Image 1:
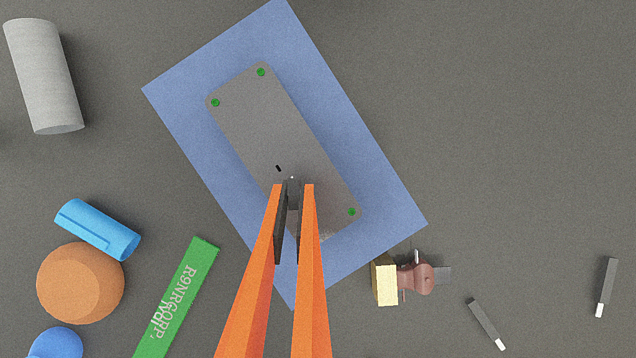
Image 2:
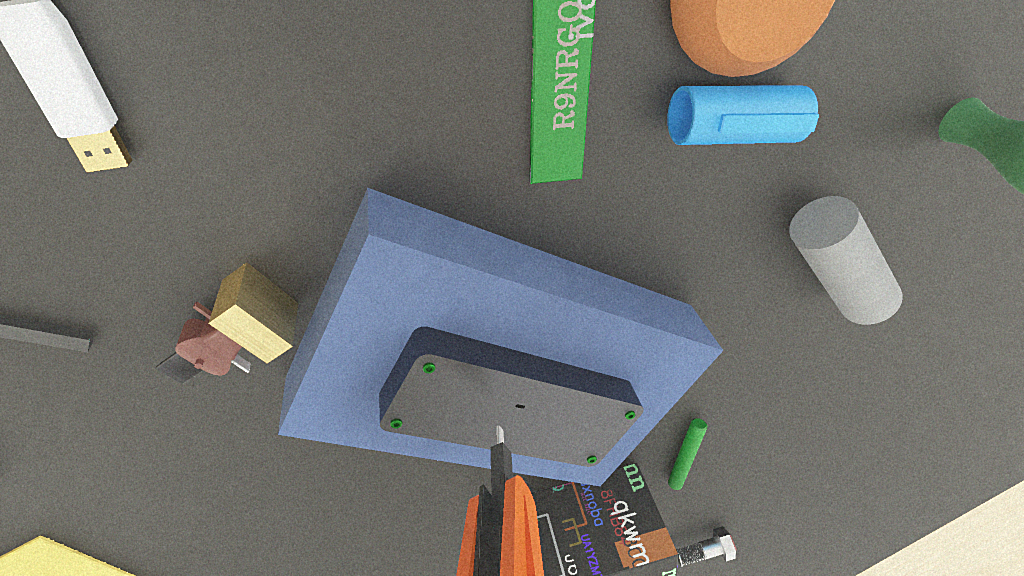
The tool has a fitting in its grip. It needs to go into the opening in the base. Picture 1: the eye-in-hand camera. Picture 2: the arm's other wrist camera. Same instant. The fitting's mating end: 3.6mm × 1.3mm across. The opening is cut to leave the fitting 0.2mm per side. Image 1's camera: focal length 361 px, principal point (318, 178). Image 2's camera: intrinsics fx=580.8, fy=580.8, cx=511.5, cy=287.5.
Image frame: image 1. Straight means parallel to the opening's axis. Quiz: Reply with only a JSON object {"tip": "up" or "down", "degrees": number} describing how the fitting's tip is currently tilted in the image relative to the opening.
{"tip": "up", "degrees": 8.6}
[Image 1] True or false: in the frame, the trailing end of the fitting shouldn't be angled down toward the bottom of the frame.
True
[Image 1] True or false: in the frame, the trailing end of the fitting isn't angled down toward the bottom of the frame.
False
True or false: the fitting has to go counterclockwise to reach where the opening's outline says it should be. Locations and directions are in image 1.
True.
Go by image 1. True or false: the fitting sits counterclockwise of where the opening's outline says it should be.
False.
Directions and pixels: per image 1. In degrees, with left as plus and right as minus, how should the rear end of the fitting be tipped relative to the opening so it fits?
+5.2°
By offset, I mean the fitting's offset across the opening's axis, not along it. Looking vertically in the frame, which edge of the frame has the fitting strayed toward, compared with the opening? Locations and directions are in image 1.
The bottom edge
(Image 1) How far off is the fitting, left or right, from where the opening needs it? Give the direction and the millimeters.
8.0 mm right
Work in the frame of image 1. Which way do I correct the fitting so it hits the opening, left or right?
left
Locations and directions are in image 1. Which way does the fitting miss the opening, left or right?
right
